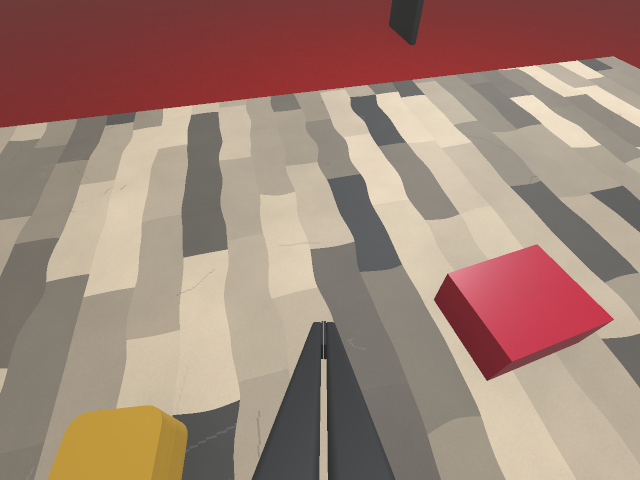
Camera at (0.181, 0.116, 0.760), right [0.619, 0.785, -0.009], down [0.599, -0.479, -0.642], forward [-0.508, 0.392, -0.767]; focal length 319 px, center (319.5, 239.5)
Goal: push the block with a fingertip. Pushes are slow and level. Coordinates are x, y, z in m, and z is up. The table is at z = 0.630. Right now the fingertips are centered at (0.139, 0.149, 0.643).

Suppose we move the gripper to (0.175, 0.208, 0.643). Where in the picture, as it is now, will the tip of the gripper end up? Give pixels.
(493, 308)

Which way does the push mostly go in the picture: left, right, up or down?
right

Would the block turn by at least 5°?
No.

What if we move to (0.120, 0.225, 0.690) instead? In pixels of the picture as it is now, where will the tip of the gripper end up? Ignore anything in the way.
(442, 129)

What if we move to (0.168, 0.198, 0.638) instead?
(459, 313)

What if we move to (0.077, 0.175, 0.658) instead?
(285, 187)

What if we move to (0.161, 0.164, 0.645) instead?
(393, 345)
